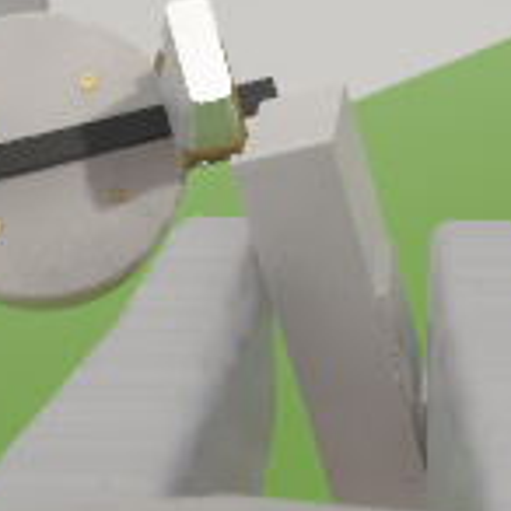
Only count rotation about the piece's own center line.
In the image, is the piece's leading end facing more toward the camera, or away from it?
away
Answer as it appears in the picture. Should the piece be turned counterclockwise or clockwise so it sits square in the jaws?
clockwise
